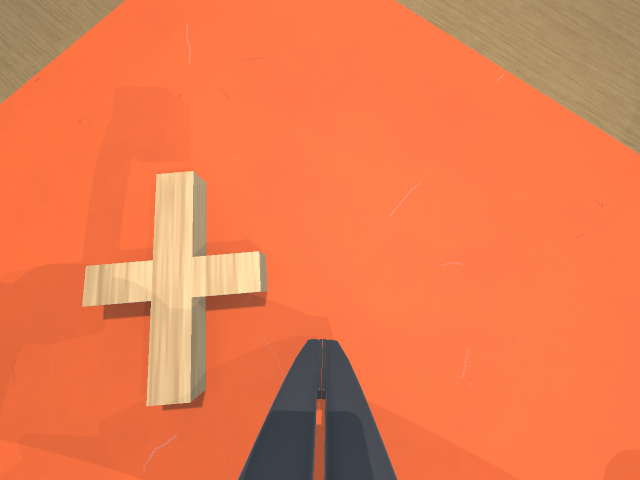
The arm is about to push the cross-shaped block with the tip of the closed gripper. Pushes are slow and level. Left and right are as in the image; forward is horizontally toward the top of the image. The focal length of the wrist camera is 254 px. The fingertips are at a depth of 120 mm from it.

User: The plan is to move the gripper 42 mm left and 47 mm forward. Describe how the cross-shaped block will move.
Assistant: It slides, and turns counterclockwise by about 25° (seen from above).

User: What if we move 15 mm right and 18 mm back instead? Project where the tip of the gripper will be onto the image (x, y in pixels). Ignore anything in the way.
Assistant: (355, 385)
